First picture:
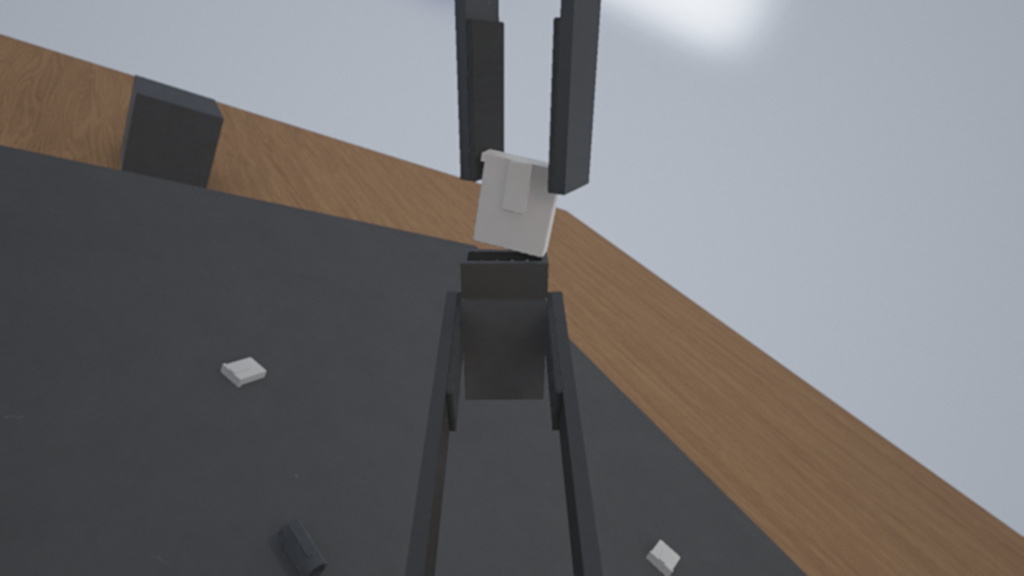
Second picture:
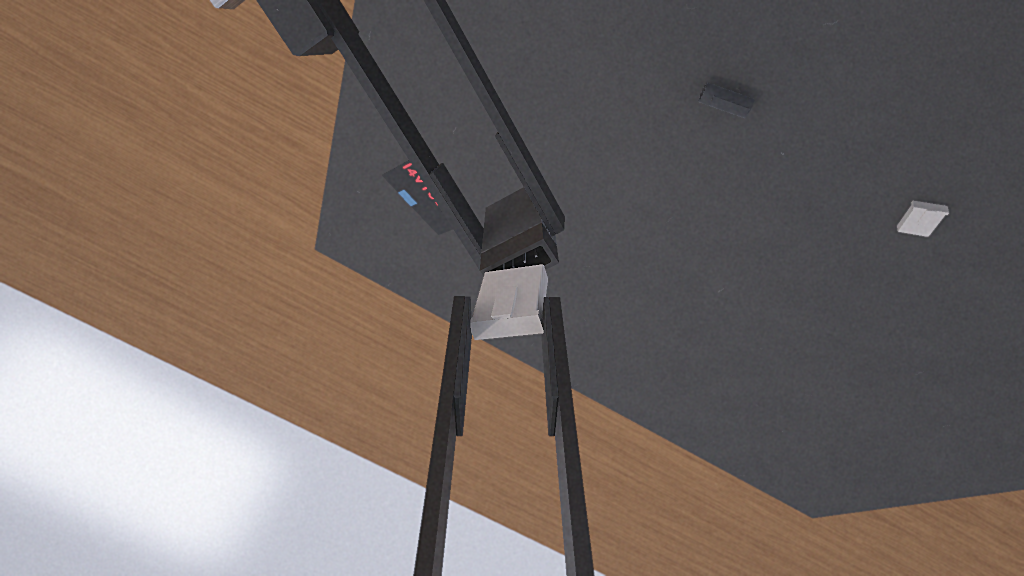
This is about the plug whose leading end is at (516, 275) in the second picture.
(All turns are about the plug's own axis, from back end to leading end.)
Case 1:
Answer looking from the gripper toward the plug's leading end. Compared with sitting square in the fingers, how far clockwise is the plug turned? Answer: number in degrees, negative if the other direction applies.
-16.8
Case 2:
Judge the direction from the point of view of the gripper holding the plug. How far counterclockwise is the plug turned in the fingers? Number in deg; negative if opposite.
16.8
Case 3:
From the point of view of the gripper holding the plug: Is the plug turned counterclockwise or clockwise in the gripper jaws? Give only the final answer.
Counterclockwise
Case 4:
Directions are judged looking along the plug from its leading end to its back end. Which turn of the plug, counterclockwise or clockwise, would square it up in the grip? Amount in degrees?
Counterclockwise, 16.8 deg
